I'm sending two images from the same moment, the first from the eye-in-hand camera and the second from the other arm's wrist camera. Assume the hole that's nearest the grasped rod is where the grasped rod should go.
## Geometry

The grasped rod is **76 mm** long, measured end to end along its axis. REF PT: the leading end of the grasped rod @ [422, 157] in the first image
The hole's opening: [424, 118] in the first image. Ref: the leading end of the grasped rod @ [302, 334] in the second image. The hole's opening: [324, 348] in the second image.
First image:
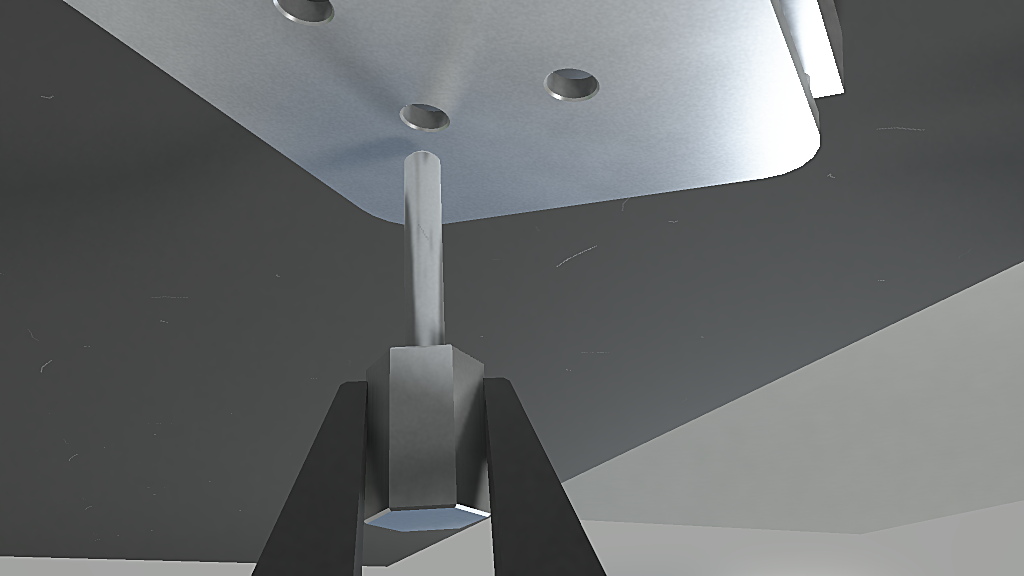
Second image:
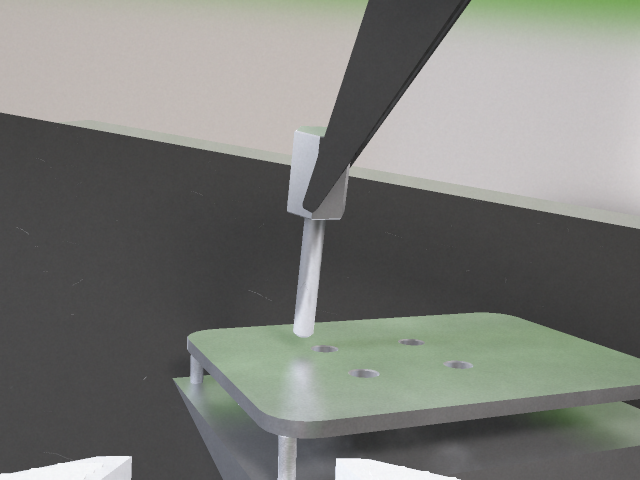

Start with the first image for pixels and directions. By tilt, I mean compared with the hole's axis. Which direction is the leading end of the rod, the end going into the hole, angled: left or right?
left
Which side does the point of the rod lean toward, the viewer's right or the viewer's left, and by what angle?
The viewer's left, 9°
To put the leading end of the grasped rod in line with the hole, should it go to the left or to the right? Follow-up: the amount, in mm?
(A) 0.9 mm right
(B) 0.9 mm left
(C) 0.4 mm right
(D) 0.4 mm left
B
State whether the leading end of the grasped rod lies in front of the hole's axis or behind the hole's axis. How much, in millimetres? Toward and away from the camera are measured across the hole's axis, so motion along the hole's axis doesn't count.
behind, 8.3 mm
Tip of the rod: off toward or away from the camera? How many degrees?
Away, 7°
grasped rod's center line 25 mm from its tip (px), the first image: [423, 260]
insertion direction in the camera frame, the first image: [0.12, -0.93, 0.35]
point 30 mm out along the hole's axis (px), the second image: [326, 268]
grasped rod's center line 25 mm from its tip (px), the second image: [309, 271]
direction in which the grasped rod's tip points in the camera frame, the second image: [-0.10, 0.95, 0.30]
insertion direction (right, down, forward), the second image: [-0.03, 0.99, 0.12]
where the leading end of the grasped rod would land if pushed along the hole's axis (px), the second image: [302, 347]
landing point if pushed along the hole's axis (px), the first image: [425, 139]
